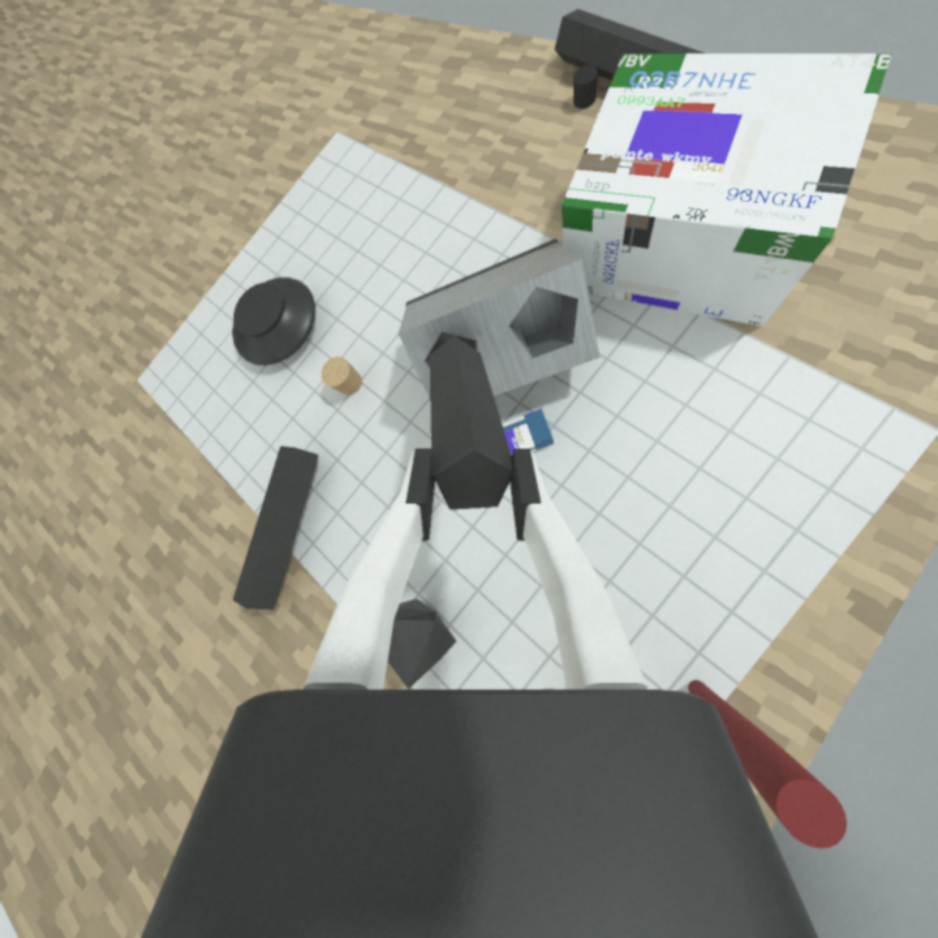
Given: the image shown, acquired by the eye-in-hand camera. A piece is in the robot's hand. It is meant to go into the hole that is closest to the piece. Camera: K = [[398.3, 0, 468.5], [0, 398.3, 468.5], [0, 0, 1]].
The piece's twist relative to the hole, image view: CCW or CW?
CW
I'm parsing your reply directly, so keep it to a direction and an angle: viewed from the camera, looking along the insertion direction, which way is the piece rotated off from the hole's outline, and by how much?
clockwise 21°
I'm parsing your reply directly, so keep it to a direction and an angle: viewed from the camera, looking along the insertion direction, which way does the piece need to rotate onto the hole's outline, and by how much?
counterclockwise 21°
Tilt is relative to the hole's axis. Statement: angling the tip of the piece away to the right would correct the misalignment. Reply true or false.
true
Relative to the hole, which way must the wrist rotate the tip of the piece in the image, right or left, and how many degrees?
Right, 3 degrees
